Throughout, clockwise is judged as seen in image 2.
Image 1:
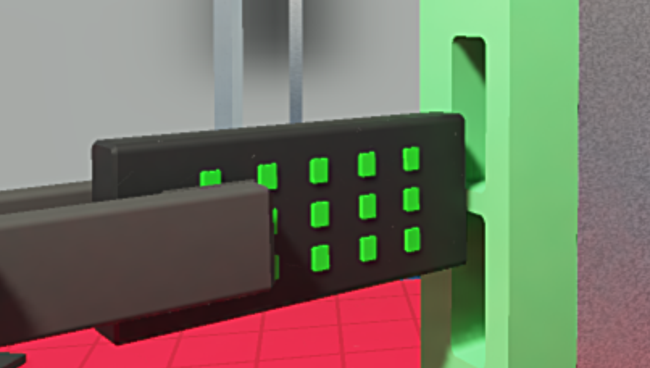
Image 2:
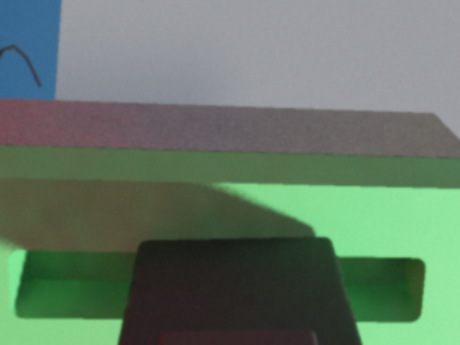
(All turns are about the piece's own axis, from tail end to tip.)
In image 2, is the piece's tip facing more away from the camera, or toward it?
away
